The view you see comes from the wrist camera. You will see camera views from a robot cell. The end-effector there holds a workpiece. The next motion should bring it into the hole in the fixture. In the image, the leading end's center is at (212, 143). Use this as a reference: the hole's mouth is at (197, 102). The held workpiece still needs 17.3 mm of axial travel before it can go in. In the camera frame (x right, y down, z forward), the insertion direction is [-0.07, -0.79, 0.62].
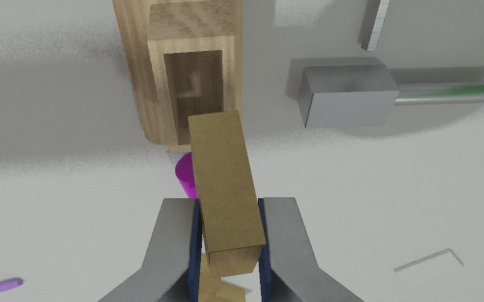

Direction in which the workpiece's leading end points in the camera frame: [-0.16, -0.92, 0.36]
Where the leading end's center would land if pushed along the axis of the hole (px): (210, 108)
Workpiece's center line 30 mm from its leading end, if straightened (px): (219, 222)
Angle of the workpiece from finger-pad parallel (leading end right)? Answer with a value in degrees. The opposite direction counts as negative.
-9
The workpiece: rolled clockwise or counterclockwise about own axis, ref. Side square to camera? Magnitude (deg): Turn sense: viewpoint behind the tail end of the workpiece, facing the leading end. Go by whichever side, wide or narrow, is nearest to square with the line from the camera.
Clockwise, 5°
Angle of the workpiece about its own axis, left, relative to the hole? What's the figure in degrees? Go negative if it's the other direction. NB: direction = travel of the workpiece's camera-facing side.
-1
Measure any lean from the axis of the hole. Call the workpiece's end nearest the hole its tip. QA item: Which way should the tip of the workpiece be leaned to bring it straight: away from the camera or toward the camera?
The tip should be leaned 17° away from the camera.
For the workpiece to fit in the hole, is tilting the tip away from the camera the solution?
Yes
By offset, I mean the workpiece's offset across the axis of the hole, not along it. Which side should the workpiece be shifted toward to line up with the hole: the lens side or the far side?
the lens side
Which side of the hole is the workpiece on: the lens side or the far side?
the far side
